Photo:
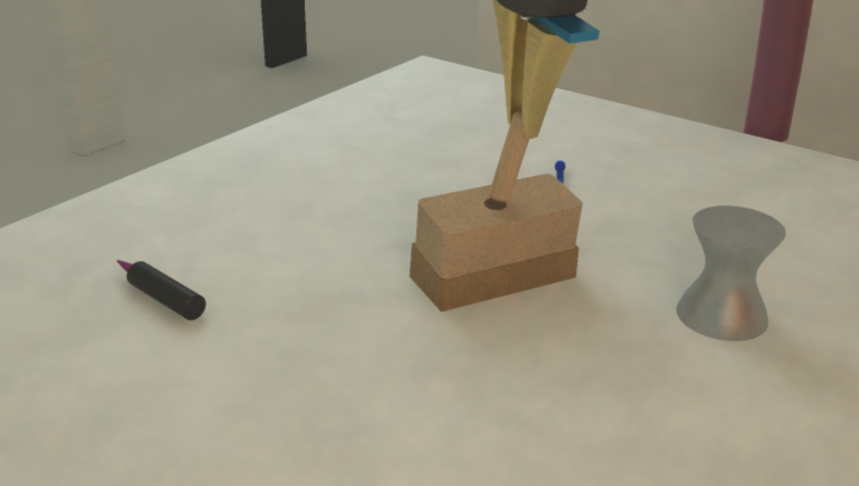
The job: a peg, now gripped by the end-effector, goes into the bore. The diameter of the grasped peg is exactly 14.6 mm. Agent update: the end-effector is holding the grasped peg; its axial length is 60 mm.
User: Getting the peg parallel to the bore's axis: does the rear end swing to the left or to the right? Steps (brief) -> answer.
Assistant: Tip at (498, 199)
50 mm back along its center line: (520, 128)
If it were straight, that would be at (506, 131)
The difference has a component of 14.0 px to the right
At about 1.58 px/mm, that's 14.0 / 1.58 = 8.9 mm
Its rear end leans asin(8.9 / 50) = 10° that way, so its tip points to the left
=> left
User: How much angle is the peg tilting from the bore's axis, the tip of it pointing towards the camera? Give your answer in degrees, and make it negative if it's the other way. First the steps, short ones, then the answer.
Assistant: If it were straight, the peg would be seen about 59° from end-on
It's seen about 71° from end-on
Its rear end leans 71 - 59 = 12° further from the camera, so its tip points nearer to the camera
=> 12
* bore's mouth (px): (495, 204)
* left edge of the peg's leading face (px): (490, 196)
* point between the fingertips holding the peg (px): (522, 131)
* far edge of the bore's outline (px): (495, 198)
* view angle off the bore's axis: 58°
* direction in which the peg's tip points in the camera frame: [-0.26, 0.89, 0.37]
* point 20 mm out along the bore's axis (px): (498, 177)
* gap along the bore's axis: 3.4 mm
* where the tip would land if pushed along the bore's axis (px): (498, 203)
